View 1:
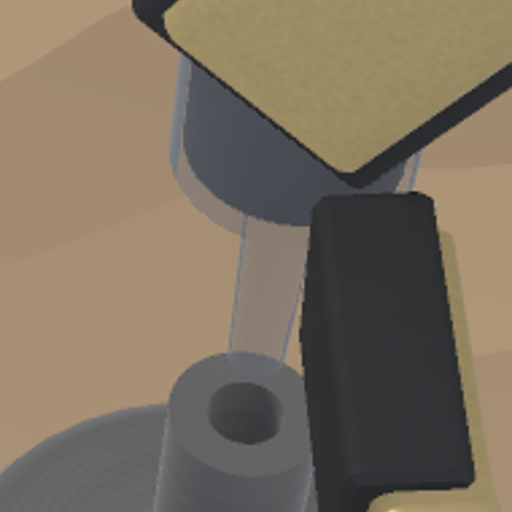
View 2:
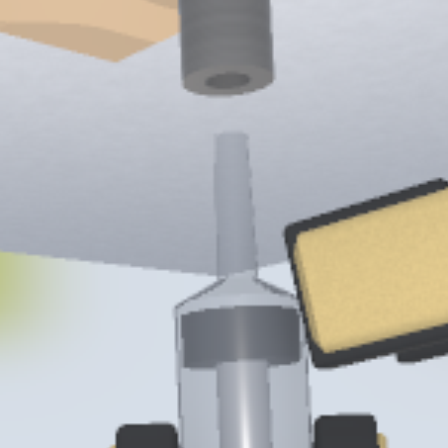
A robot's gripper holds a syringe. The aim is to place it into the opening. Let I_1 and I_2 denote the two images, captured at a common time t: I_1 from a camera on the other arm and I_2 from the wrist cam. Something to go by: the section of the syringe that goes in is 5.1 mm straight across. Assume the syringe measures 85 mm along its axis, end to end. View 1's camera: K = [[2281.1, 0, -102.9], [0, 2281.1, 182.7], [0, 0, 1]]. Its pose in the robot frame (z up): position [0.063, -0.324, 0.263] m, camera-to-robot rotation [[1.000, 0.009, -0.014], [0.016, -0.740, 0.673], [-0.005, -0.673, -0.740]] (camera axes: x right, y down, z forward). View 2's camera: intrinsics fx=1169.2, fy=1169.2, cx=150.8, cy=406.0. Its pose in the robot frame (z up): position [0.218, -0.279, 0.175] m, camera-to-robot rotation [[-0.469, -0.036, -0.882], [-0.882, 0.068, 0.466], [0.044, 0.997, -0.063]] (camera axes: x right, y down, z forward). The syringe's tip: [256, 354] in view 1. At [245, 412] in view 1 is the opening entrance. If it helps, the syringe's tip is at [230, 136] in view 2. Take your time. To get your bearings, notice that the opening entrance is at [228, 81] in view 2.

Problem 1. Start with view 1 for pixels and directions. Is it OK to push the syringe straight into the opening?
Yes. It's lined up and straight, so guide it straight in.
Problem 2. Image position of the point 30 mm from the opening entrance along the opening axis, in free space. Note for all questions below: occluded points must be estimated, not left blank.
[296, 133]
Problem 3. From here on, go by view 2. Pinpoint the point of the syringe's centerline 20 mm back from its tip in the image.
[238, 297]
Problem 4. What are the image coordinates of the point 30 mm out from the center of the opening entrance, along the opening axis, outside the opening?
[239, 321]
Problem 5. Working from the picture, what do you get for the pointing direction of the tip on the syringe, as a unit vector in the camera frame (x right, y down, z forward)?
[-0.04, -1.00, 0.06]
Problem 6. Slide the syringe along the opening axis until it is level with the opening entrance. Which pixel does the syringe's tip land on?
[228, 81]
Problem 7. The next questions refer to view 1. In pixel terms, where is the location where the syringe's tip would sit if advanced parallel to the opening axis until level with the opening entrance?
[245, 412]
